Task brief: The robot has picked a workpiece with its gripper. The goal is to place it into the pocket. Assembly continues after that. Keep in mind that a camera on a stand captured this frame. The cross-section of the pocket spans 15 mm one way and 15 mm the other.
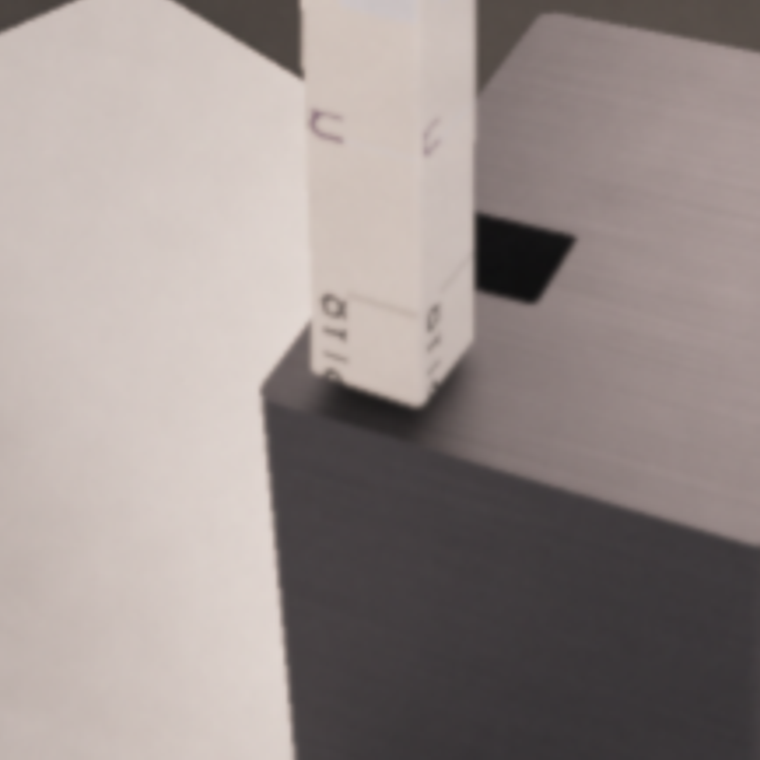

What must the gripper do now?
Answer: Tilt the workpiece's top 2° towards the camera, pivoting on its bottom. Twist it 2° counterclockwise, as seen from its top. Move the workpiece 13.4 mm right and 20.3 mm away from the camera. Then push it straight in.
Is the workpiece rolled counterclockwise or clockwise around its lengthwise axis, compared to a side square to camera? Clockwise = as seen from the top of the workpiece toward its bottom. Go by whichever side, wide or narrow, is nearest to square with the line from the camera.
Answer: Clockwise
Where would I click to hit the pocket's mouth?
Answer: x=501, y=256
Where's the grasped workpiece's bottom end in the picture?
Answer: x=392, y=355
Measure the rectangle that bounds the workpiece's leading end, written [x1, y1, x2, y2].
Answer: [309, 306, 474, 409]
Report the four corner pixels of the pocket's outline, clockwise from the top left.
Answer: x=469, y=209, x=580, y=236, x=536, y=307, x=421, y=277
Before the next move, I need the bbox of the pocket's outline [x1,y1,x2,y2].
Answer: [421, 209, 580, 307]
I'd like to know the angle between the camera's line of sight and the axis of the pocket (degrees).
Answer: 53°
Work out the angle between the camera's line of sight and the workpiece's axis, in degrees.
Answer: 52°
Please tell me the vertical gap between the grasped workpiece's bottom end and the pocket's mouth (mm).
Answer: 1.9 mm
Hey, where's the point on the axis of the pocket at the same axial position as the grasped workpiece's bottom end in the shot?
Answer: x=501, y=244
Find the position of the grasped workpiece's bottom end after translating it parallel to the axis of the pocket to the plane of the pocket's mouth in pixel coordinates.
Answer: x=393, y=368
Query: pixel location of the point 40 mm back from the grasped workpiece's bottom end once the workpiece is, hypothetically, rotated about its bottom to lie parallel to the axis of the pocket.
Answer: x=376, y=60
